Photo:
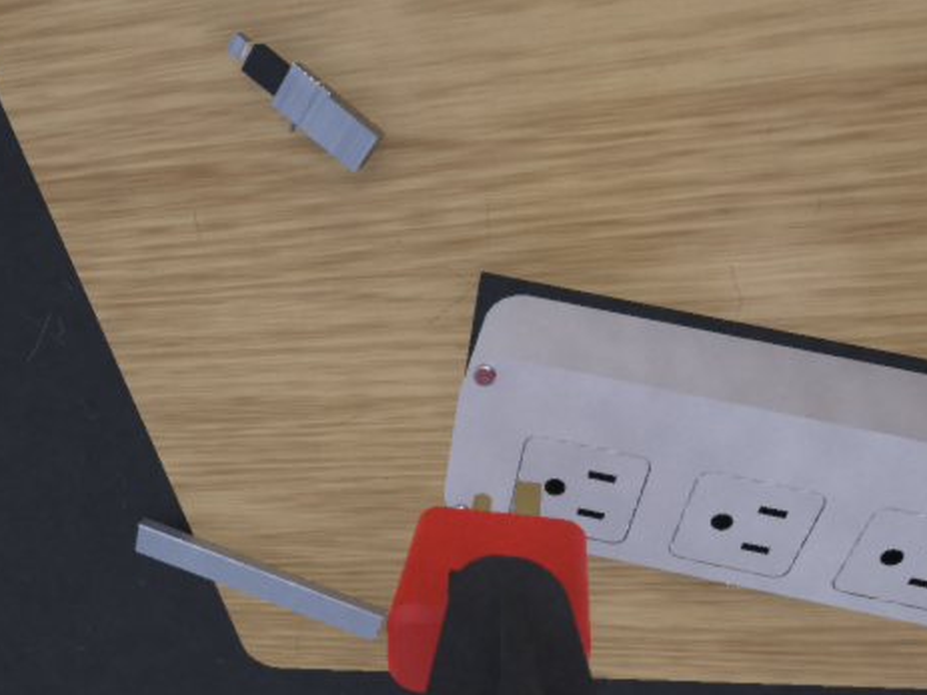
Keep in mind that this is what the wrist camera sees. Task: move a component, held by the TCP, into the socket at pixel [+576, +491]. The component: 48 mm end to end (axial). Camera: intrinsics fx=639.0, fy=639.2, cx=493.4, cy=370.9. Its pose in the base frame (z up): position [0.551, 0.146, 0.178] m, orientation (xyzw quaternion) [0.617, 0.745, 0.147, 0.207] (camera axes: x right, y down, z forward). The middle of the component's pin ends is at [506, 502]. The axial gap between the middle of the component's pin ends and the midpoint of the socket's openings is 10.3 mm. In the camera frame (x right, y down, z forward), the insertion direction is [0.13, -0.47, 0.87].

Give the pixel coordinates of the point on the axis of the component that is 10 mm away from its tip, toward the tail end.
[502, 528]
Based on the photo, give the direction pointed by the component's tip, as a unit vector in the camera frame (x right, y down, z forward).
[0.10, -0.44, 0.89]
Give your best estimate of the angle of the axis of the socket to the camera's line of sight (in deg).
39
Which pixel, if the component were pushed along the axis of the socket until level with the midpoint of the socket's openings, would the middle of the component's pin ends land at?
[510, 476]
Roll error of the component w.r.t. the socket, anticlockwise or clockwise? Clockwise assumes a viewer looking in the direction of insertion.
anticlockwise
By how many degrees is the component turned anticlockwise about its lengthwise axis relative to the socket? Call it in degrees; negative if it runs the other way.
6
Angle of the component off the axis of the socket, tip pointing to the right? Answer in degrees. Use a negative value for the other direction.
-2
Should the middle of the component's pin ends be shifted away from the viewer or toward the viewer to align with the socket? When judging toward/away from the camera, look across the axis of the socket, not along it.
away
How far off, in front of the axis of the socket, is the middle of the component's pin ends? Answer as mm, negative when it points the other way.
3
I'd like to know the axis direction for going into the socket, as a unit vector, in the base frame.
[0.00, 0.00, -1.00]
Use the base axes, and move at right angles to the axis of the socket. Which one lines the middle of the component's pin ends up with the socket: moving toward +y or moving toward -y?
+y
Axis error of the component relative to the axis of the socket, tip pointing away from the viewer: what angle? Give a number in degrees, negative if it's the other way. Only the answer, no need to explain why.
2
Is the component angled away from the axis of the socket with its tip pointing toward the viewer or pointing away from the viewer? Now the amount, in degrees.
2° away
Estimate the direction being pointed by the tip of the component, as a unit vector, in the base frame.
[0.04, -0.02, -1.00]
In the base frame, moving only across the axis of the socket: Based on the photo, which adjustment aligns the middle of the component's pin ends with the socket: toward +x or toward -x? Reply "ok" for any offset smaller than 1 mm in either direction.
ok
